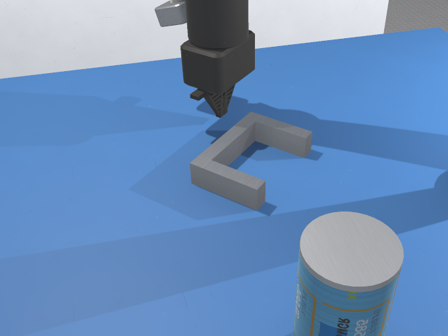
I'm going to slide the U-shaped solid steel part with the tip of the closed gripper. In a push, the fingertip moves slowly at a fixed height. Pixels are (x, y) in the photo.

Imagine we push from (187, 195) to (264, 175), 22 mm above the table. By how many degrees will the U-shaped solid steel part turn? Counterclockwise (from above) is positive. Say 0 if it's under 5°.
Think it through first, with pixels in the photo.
In the photo, it goes mostly right.
The center of mass is at (244, 153). Projected to the push's height, it's at (244, 147).
The push's line passes below the center of mass.
Pushing right, below the center of mass, turns it counterclockwise.
Answer: 25
